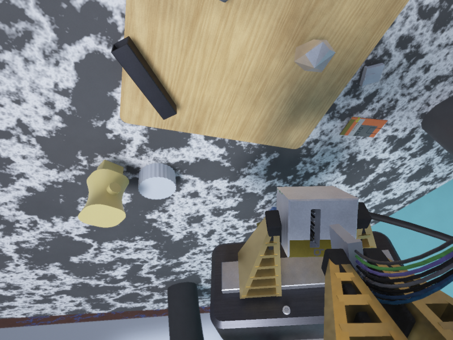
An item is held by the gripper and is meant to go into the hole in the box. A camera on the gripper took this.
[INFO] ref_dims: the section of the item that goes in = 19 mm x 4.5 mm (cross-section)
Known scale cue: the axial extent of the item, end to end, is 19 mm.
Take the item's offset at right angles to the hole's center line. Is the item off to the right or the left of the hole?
It's off to the right.

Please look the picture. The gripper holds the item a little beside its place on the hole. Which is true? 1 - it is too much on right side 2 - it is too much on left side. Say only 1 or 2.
1

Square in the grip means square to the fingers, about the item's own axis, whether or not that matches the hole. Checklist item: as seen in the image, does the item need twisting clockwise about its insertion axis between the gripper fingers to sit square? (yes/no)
Yes

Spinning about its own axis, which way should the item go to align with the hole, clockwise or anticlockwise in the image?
It should go clockwise.

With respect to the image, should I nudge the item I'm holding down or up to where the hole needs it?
up

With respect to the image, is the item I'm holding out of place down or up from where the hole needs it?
down

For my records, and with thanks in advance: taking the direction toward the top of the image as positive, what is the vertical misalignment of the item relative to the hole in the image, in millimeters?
-2.8 mm
